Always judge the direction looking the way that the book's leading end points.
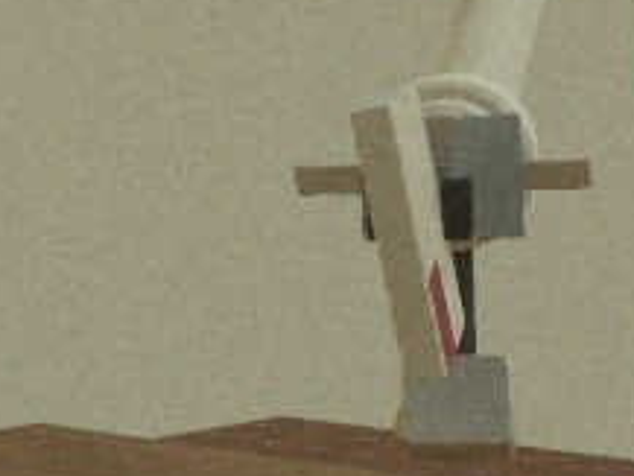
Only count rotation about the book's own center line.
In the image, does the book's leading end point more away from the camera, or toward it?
toward

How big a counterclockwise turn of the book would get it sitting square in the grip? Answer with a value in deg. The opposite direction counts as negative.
9.3
